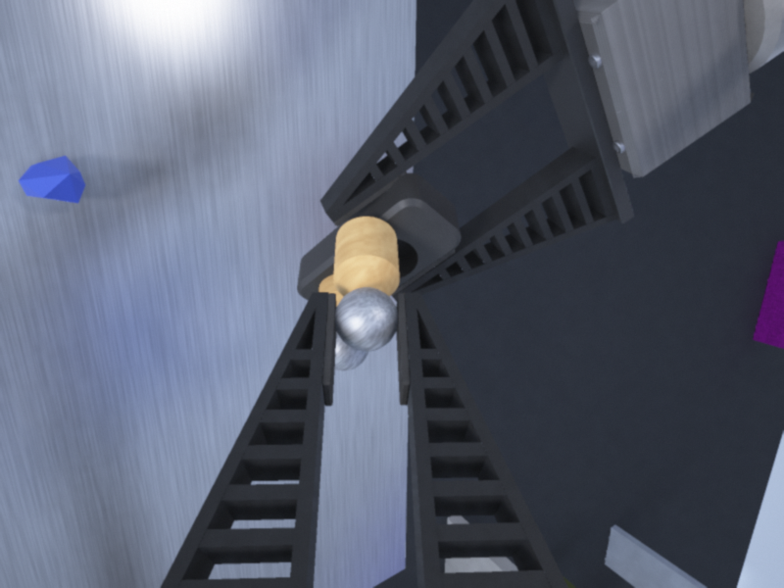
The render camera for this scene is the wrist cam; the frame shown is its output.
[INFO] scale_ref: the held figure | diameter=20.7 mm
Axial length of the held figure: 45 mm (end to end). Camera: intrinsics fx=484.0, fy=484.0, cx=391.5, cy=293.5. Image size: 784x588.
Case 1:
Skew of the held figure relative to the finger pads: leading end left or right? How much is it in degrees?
0°
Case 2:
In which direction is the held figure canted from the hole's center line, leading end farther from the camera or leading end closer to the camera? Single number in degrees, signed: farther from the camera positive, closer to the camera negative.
+3
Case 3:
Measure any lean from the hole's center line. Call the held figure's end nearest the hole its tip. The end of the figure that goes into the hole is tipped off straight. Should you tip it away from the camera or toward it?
toward
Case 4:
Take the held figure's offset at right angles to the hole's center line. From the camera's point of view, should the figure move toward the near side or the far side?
Toward the far side.
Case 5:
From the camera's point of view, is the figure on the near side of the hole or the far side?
The near side.
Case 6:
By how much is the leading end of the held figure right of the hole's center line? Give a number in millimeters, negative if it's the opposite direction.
-7.8
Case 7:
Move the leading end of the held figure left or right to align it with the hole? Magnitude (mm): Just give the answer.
Right, 7.8 mm
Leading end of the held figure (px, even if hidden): (366, 240)
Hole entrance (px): (389, 260)
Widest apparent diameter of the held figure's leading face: 57 px
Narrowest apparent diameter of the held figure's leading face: 45 px
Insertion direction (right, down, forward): [-0.03, -0.75, 0.66]
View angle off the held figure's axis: 39°
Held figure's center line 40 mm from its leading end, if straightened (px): (366, 334)
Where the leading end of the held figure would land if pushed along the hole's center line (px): (366, 237)
